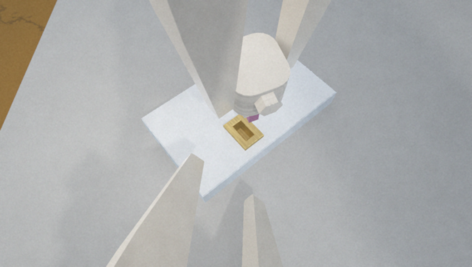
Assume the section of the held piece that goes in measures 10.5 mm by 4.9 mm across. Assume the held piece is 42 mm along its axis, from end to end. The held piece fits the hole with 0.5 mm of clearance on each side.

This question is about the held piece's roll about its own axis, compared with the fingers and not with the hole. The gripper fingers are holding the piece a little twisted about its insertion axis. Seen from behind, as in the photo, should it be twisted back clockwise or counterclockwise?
Counterclockwise
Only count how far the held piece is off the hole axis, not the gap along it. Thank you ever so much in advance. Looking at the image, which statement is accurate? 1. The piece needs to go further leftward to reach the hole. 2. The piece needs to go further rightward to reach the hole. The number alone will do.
1
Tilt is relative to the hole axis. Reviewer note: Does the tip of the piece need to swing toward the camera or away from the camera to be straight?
The tip needs to swing 7° toward the camera.
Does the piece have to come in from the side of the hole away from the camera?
No
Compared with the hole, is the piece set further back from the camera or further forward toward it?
Further forward
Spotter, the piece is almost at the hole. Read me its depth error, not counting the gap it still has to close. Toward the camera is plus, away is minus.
+1.2 mm
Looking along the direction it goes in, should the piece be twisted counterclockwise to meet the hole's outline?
Yes.
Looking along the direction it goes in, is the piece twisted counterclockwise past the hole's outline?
No.
